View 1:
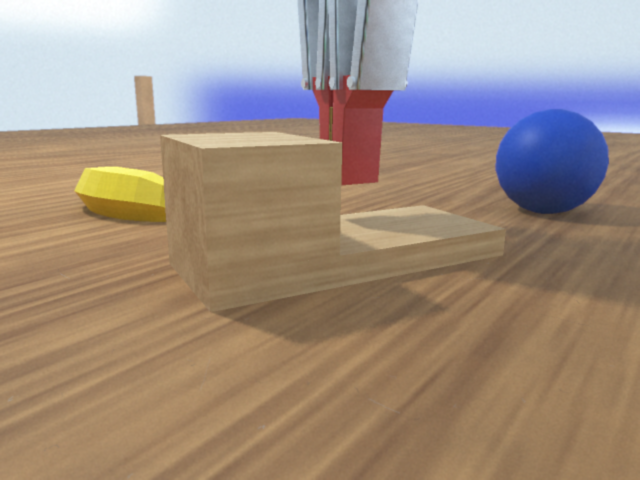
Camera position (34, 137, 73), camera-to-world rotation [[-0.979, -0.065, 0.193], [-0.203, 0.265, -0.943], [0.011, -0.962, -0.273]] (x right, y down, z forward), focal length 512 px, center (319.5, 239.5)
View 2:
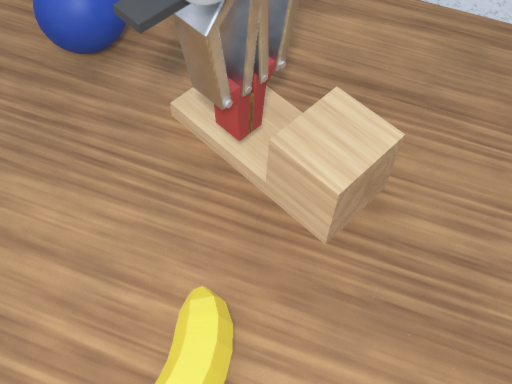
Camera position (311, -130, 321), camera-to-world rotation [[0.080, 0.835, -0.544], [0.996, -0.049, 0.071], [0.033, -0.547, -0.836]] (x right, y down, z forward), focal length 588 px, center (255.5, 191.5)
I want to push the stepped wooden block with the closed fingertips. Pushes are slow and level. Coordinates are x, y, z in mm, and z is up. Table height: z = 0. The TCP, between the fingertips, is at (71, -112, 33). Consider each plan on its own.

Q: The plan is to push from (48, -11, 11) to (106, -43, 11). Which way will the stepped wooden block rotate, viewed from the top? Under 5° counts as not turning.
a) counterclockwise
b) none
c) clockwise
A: c

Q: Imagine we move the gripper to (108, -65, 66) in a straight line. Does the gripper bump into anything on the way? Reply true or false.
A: true

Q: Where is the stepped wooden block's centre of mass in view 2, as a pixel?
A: (304, 152)

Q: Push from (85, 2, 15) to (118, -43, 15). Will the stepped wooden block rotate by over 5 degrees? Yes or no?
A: Yes

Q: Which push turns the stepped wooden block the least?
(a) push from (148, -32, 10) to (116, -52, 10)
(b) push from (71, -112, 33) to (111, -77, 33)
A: (a)

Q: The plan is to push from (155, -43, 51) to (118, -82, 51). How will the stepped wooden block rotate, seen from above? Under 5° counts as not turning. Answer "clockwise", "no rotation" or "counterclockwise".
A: clockwise
